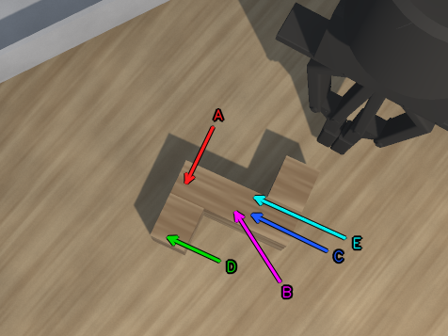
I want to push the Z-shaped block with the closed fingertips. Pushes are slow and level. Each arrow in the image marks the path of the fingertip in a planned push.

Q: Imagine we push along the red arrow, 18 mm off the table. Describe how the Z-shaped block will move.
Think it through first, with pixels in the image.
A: The push goes from [212, 127] to [186, 182].
In the image, it goes mostly down.
The center of mass is at [234, 206].
The push's line passes left of the center of mass.
Pushing down, left of the center of mass, turns it counterclockwise.
Answer: It slides, and turns counterclockwise by about 20° (seen from above).
